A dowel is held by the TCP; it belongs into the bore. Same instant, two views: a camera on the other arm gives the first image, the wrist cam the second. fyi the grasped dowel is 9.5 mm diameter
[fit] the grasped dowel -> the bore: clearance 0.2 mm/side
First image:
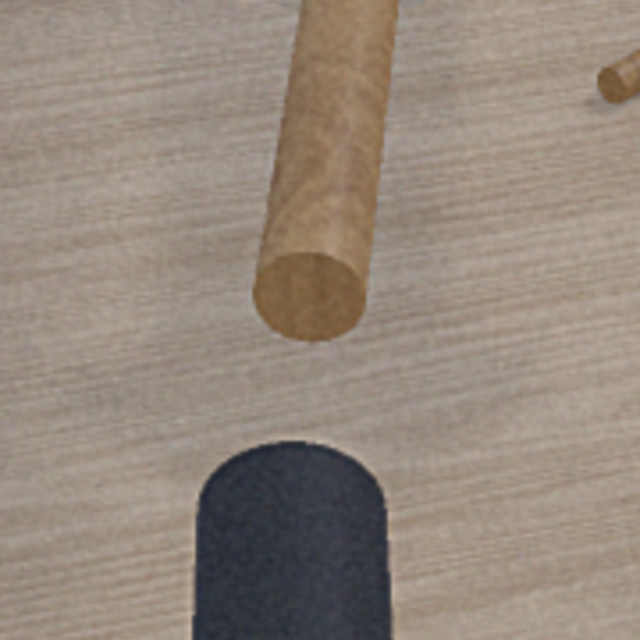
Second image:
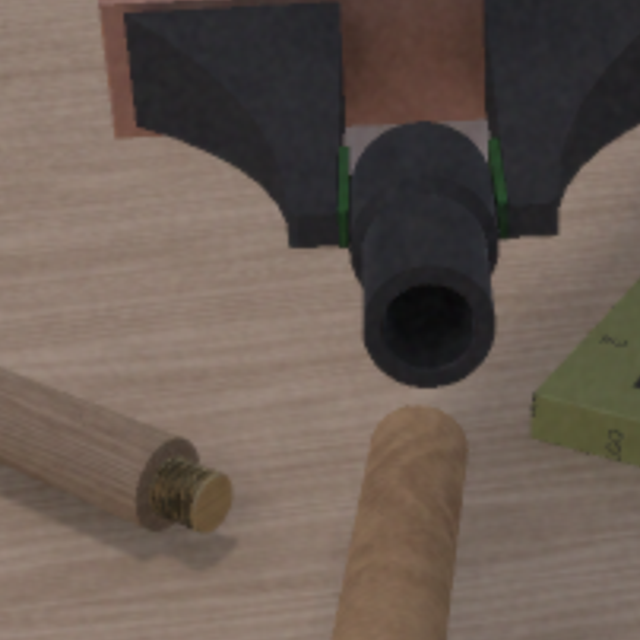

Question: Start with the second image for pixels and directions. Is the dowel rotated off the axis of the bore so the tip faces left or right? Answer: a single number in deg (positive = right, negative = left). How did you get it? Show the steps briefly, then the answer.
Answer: Tip at [419, 449]
30 mm back along its center line: [391, 621]
If it were straight, that would be at [426, 625]
The difference has a component of 34.7 px left
At about 11.86 px/mm, that's 34.7 / 11.86 = 2.9 mm
Its tail end leans asin(2.9 / 30) = 6° that way, so its tip points right
Answer: 6
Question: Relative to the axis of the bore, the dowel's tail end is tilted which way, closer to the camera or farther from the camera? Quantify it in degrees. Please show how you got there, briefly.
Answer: Tip at [419, 449]
30 mm back along its center line: [391, 621]
If it were straight, that would be at [426, 625]
The difference has a component of 4.8 px closer to the camera
At about 9.85 px/mm, that's 4.8 / 9.85 = 0.5 mm
Its tail end leans asin(0.5 / 30) = 1° that way, so its tip points farther from the camera
Answer: 1 degree closer
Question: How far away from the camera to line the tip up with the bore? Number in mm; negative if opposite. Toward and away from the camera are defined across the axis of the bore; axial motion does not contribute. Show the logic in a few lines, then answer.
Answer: The second image: tip at [419, 449], bore at [429, 328]
The first image: tip at [309, 297], bore at [291, 513]
Let g be the gap along the axis, d the offset away from the second image's camera, and s the offset to the right in the second image
s ≈ -1.6 mm
In the second image it looks 11.4 mm out along the axis: 0.44 g + 0.9 d + 0.01 s = 11.4
In the first image it looks 18.0 mm out along the axis: 0.67 g - 0.74 d = 18.0
Solving: g = 26.5 mm, d = -0.3 mm
Answer: 0.3
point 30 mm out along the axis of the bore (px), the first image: [289, 275]
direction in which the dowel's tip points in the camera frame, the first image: [-0.09, 0.72, -0.69]
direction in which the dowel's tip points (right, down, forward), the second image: [0.12, -0.58, 0.81]
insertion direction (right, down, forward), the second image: [0.02, -0.59, 0.81]
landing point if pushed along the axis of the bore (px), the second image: [413, 326]
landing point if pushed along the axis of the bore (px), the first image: [313, 510]
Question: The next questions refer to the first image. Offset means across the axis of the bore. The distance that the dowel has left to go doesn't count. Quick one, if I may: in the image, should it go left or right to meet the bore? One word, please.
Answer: left
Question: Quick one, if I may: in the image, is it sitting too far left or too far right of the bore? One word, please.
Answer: right
